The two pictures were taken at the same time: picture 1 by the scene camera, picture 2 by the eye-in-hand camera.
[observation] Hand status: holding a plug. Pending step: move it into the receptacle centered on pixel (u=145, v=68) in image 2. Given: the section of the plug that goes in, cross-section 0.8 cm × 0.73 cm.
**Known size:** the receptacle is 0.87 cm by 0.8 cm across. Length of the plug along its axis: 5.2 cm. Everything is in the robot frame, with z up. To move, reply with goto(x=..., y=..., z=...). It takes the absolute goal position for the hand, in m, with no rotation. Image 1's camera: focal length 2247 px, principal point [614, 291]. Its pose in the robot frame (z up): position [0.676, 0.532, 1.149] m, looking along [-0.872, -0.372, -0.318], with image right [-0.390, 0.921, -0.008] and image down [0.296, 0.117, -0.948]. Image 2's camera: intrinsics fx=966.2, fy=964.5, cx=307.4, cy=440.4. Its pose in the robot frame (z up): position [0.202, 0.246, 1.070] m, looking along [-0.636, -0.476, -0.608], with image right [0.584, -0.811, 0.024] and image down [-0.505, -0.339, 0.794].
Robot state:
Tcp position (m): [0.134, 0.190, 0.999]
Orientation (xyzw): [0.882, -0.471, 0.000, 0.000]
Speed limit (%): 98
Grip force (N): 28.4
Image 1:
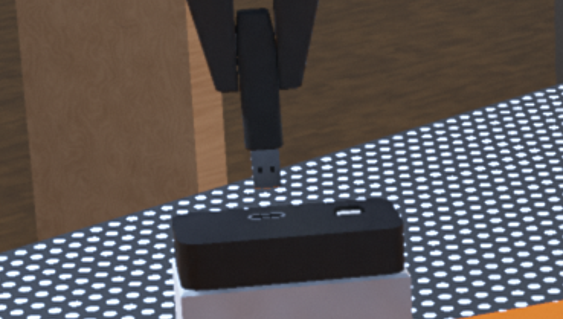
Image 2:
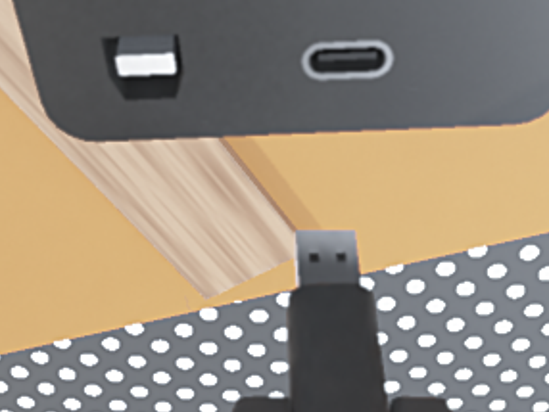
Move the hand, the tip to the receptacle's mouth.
goto(x=0.143, y=0.222, z=0.998)
